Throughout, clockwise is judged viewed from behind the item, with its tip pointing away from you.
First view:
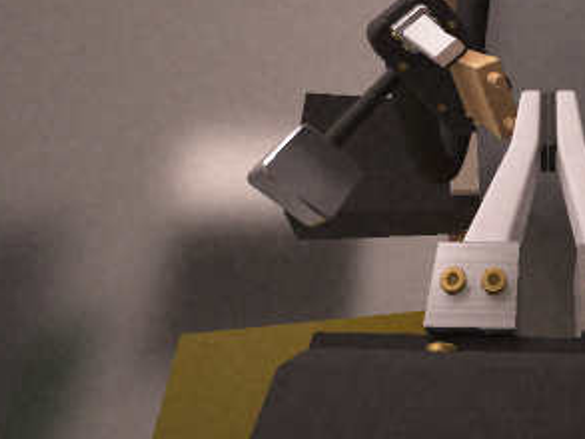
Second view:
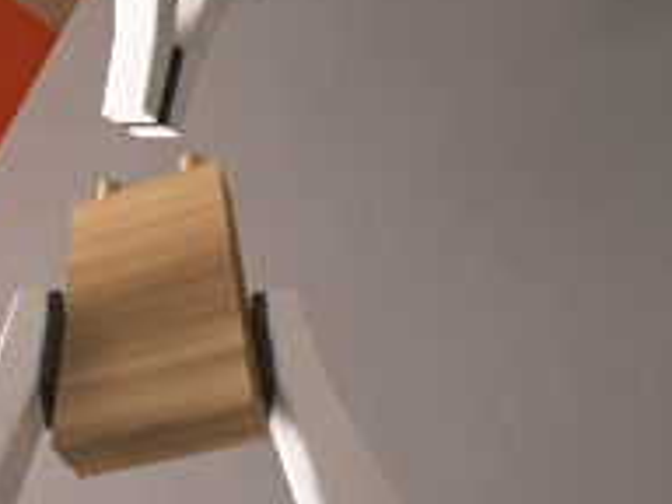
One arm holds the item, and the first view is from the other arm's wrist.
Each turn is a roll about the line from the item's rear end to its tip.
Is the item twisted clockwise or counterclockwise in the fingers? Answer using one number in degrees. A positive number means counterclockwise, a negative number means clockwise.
20
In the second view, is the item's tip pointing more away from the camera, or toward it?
Away
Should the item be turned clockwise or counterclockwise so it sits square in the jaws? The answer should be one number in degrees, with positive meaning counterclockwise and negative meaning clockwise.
-20
